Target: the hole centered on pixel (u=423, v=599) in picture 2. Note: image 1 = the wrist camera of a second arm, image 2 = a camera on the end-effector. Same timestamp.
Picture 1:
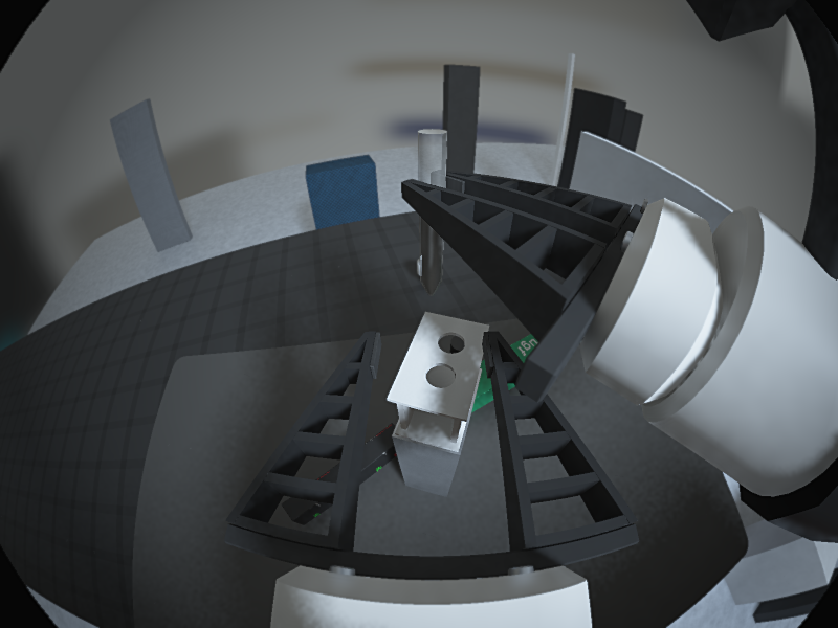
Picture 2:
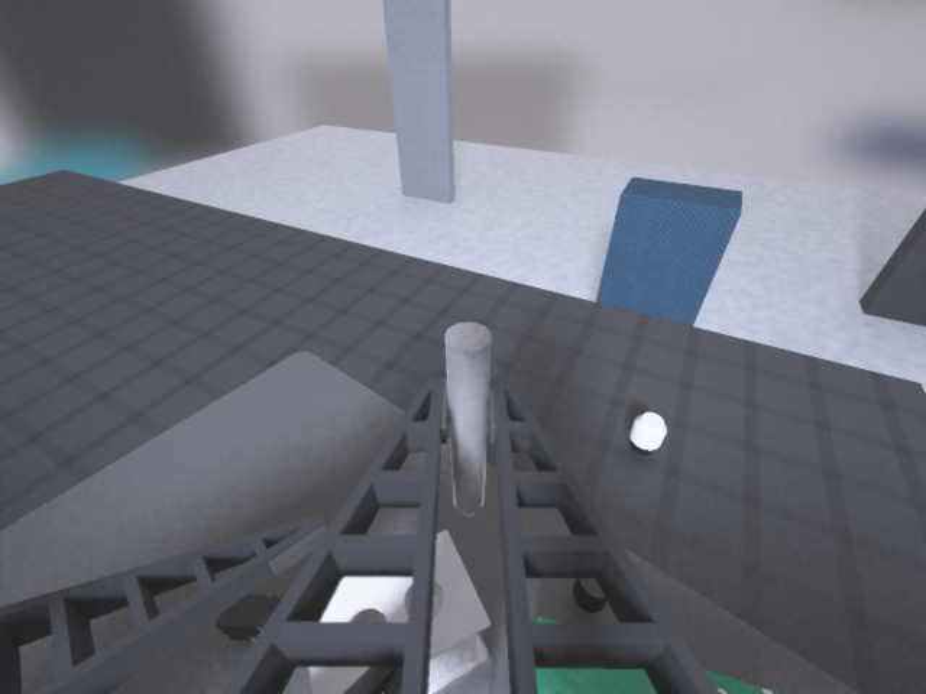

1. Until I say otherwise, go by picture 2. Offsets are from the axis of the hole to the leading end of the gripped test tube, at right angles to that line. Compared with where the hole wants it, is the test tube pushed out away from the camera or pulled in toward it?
Pushed out
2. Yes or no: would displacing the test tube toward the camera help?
Yes
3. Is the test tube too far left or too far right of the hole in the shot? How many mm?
Right, 16.8 mm
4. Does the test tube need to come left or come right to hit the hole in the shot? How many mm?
Left, 16.8 mm
